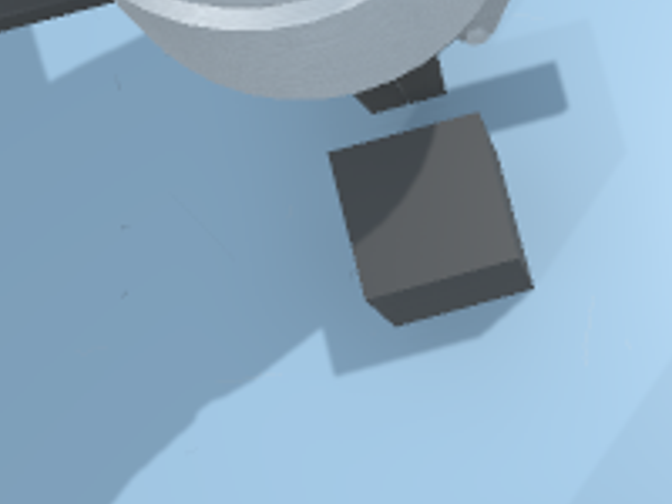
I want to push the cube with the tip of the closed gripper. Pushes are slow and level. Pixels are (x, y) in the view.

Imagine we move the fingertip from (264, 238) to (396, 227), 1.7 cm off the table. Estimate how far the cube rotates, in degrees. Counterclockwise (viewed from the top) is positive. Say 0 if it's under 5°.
0
